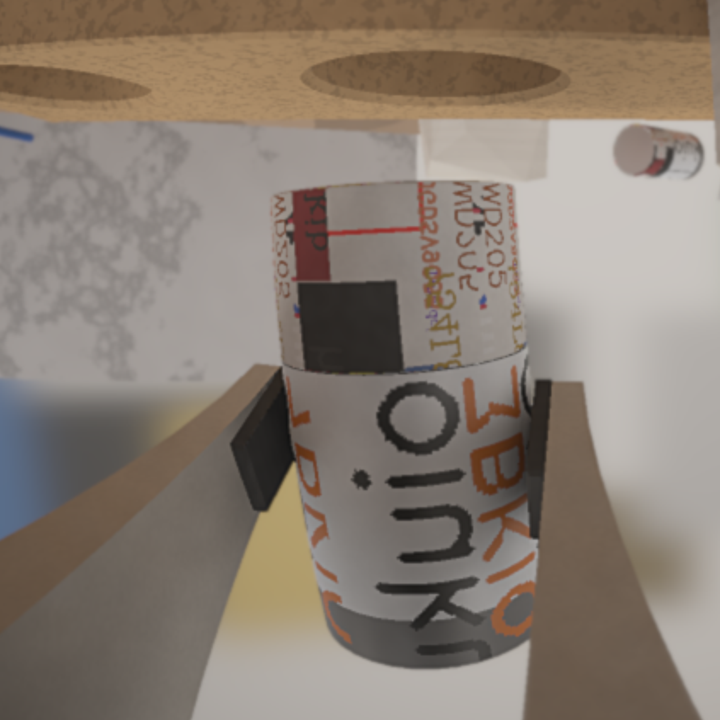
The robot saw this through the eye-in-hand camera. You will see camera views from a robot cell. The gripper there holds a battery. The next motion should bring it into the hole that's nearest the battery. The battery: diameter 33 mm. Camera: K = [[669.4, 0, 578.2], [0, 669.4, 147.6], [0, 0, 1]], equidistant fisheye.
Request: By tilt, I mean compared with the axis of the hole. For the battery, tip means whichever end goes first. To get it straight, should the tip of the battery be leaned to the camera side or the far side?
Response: Lean it 2° to the camera side.

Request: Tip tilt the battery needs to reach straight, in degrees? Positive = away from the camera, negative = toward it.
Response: -2°

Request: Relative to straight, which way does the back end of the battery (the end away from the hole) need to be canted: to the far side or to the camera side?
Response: Far side

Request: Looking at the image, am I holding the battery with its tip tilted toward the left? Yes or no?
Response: Yes

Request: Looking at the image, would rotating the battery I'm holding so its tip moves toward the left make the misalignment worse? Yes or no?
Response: Yes

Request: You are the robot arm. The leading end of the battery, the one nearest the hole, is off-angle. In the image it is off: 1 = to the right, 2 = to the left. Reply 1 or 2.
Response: 2

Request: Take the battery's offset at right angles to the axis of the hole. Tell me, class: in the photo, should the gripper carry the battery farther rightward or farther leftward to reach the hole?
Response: It should carry it farther rightward.

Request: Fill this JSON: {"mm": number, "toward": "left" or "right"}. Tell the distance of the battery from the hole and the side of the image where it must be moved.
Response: {"mm": 6, "toward": "right"}
